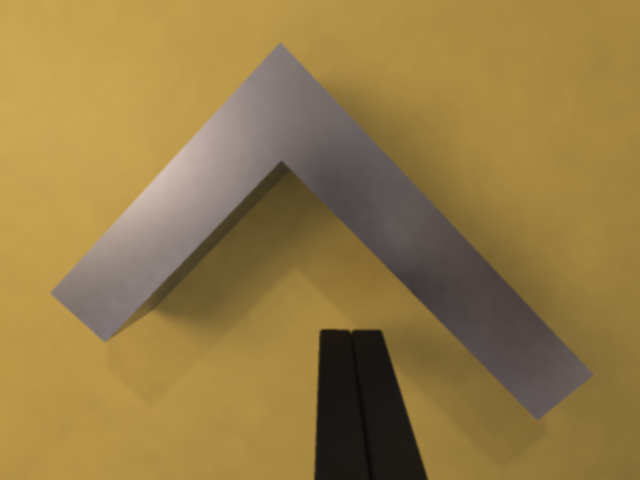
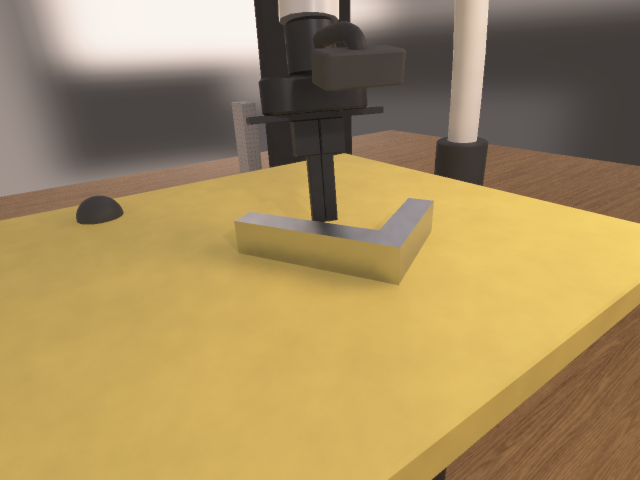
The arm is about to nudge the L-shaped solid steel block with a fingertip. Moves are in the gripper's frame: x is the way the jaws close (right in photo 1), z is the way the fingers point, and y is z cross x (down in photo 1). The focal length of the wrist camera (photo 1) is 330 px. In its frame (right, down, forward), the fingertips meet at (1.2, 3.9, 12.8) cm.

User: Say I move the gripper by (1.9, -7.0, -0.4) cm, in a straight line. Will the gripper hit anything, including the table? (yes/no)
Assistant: yes

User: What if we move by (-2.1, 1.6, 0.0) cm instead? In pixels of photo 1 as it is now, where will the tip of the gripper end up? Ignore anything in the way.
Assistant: (298, 374)
